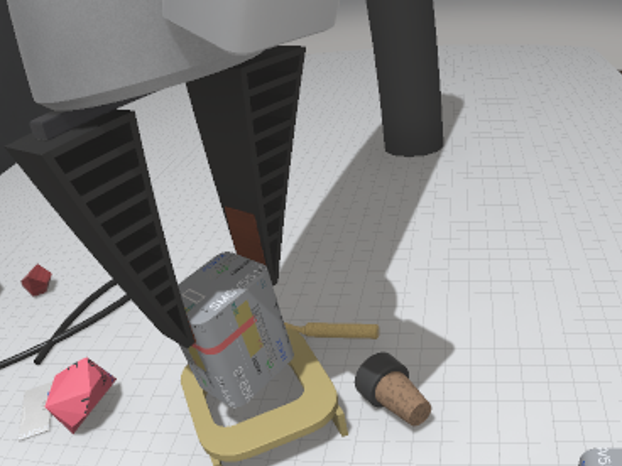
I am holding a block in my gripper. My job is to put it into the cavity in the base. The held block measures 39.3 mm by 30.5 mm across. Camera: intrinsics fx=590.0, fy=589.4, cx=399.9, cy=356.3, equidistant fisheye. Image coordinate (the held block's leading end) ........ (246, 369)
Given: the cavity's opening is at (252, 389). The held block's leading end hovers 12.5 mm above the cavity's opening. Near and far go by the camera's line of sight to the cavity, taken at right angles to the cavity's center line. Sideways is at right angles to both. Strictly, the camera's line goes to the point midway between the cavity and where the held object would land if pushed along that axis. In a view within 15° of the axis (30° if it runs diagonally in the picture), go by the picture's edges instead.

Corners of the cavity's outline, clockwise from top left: (199, 383), (284, 351), (309, 395), (216, 431)
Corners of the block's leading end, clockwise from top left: (196, 384), (254, 333), (297, 355), (238, 410)
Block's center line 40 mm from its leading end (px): (219, 301)
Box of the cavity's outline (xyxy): [199, 351, 309, 431]
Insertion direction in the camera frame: [0.07, 0.75, 0.65]
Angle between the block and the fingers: 5°
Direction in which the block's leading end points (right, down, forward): [0.10, 0.70, 0.71]
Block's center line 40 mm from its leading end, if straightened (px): (223, 296)
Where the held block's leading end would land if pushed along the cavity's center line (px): (253, 389)
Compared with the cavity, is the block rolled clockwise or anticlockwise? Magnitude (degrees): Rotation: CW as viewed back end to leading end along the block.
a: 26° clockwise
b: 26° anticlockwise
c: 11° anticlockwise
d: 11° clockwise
b
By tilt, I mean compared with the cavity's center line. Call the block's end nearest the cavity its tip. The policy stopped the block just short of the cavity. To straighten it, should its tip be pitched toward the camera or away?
Its tip should be pitched toward the camera.
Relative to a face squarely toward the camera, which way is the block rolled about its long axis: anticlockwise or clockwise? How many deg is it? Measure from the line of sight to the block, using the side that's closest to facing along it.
Anticlockwise, 28°
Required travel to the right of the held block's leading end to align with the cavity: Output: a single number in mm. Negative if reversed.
-0.2
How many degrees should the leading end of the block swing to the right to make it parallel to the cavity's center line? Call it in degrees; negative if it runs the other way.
-3
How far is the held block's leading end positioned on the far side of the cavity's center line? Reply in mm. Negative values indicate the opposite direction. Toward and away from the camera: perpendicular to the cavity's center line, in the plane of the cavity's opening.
-0.6
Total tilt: 5°
